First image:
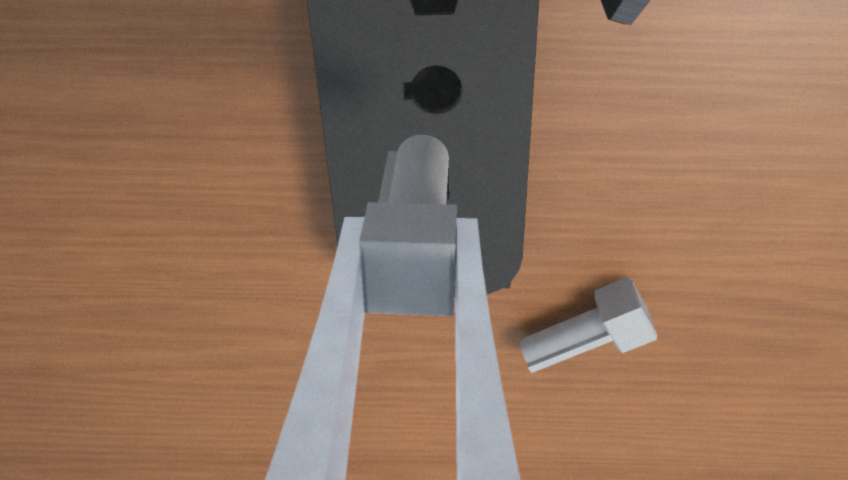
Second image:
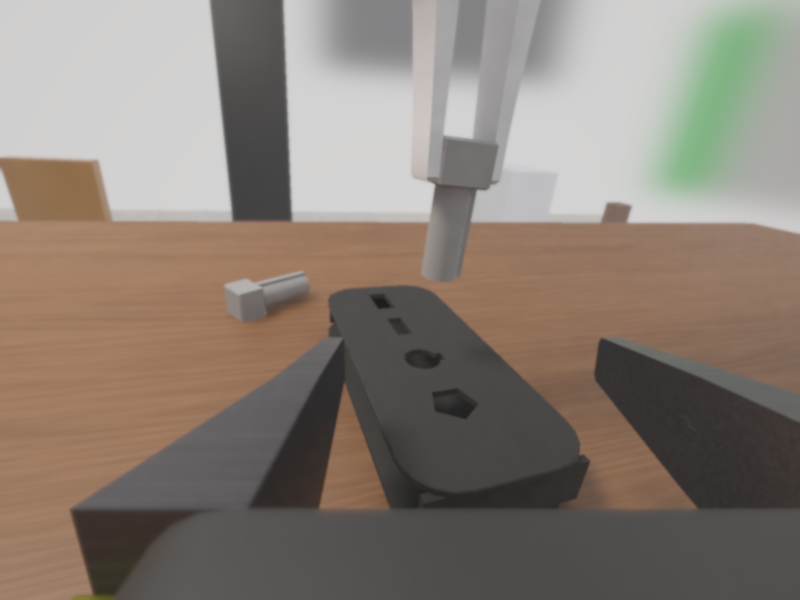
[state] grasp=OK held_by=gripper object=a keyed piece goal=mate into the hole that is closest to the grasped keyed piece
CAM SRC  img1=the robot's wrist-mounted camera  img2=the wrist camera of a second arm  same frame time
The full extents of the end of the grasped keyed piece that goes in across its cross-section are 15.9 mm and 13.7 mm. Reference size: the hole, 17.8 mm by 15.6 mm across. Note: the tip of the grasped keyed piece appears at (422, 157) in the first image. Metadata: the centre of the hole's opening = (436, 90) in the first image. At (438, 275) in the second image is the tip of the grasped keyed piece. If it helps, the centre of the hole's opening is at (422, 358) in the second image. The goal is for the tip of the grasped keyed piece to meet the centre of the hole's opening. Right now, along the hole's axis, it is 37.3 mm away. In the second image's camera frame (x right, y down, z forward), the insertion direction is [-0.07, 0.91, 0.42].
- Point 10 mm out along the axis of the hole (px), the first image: (436, 104)
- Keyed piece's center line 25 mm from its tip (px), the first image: (416, 210)
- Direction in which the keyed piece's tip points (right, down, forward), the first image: [0.06, -0.59, 0.81]
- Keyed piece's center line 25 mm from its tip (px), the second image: (448, 213)
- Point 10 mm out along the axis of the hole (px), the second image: (424, 338)
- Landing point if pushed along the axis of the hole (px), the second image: (428, 354)
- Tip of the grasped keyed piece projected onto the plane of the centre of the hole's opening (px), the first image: (424, 97)

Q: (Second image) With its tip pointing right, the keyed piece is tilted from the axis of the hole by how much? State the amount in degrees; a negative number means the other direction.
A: -3

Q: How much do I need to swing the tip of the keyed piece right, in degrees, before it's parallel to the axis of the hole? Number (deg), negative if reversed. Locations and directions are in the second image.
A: +3

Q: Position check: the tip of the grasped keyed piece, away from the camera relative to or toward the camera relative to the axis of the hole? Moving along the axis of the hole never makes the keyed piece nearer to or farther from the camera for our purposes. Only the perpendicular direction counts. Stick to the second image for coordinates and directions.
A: Away

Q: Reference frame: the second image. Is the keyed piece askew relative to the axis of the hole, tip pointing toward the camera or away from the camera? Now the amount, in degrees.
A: 1 deg toward

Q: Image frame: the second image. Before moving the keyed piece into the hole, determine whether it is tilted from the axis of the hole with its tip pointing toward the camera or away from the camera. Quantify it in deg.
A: 1 deg toward

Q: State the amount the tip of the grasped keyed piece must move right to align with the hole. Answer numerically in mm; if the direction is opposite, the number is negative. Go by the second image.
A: -2
